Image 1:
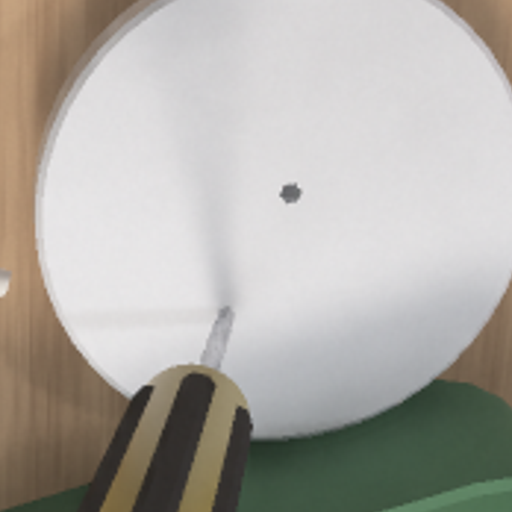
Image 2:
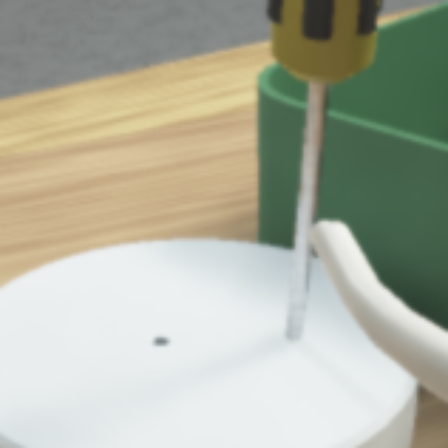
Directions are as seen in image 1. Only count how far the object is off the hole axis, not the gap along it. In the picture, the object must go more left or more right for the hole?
More right

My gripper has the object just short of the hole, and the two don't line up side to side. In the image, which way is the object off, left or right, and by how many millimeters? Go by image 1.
Left, 10.4 mm

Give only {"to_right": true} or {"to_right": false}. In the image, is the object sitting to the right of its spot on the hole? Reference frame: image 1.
{"to_right": false}

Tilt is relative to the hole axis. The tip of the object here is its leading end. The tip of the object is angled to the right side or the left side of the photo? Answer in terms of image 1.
It is angled to the right side.

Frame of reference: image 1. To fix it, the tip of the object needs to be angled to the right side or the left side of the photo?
It needs to be angled to the left side.

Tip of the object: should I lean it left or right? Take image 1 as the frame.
Left.

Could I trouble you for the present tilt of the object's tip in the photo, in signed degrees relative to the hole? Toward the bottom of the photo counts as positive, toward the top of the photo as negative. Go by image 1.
+3°

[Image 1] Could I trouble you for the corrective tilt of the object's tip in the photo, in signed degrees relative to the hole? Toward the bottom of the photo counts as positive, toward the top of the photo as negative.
-3°

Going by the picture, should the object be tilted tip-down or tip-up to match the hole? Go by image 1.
tip-up

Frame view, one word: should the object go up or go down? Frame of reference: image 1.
up
